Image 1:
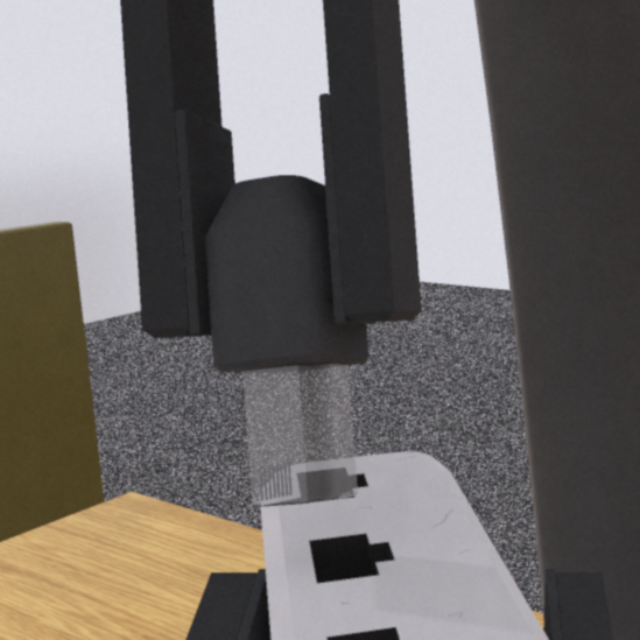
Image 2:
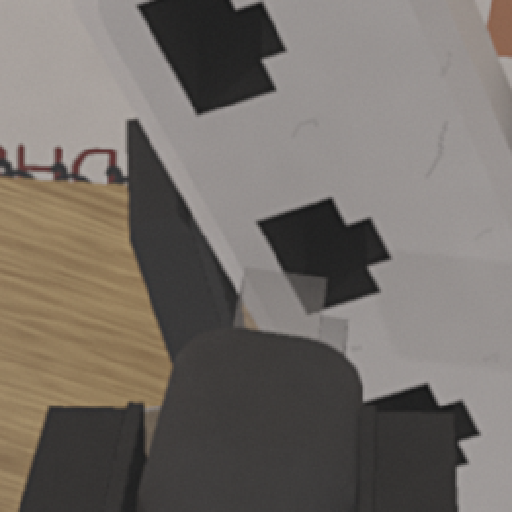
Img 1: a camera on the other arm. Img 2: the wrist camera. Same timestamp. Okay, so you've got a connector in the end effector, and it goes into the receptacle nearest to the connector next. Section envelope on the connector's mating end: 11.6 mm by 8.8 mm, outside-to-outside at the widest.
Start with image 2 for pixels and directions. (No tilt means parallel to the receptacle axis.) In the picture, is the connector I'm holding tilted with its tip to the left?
No
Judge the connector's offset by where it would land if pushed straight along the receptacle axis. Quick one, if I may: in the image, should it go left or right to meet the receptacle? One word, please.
right
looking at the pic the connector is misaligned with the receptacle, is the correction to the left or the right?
to the right
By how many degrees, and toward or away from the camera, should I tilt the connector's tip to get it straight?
17 degrees, toward the camera.
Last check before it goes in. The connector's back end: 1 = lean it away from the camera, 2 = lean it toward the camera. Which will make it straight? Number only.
1
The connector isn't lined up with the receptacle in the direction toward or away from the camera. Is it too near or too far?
Too far
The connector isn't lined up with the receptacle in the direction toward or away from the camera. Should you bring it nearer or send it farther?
Nearer
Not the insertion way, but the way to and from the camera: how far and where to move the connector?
1.4 mm closer to the camera
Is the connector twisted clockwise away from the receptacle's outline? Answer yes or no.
Yes
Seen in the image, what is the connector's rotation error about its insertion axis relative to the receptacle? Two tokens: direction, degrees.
clockwise 29
